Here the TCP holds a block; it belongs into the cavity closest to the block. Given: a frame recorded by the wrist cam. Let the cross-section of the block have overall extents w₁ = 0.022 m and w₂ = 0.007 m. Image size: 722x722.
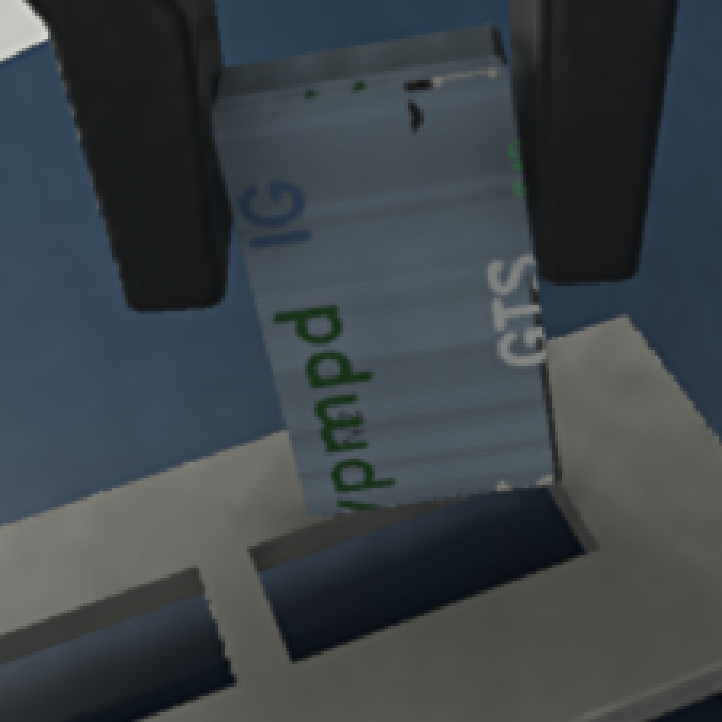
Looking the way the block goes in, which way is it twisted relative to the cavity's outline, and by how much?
Clockwise, 18°
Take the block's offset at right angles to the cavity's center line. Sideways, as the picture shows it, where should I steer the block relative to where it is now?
Further left
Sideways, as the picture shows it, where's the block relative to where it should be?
Too far right
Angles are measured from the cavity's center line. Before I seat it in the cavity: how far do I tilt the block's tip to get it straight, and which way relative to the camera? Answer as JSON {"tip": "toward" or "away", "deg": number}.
{"tip": "away", "deg": 10}
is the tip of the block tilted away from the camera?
no
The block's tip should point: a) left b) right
a
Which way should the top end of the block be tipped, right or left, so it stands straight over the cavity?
It should be tipped right.
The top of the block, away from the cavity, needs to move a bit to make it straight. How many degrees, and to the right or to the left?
3° to the right
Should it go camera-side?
Yes.
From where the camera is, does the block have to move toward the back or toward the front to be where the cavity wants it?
front
